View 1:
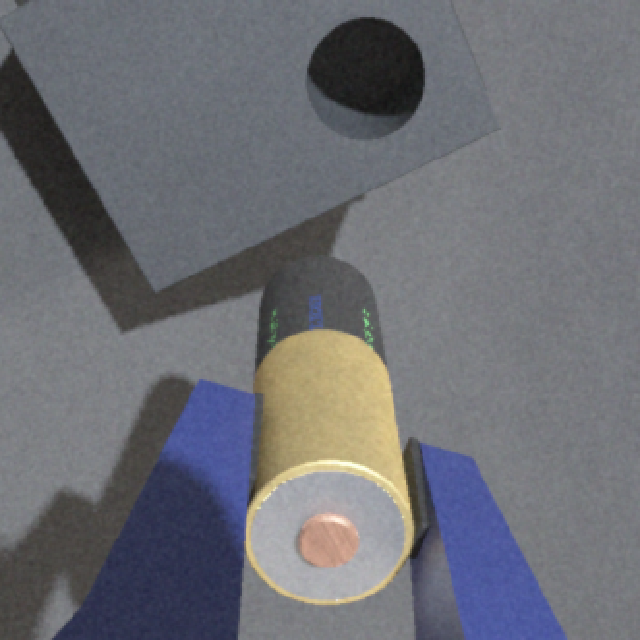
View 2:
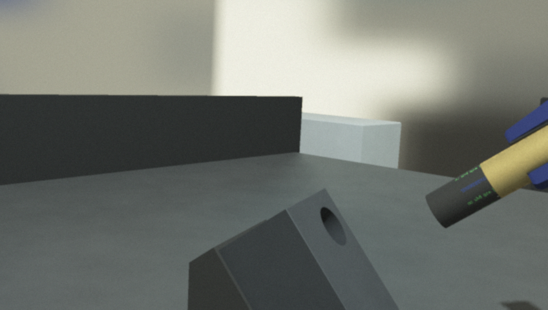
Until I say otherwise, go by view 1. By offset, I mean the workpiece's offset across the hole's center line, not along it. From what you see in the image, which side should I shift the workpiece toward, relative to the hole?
The right
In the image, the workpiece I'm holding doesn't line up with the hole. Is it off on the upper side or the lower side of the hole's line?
lower
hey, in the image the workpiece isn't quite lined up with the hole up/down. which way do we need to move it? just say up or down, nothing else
up
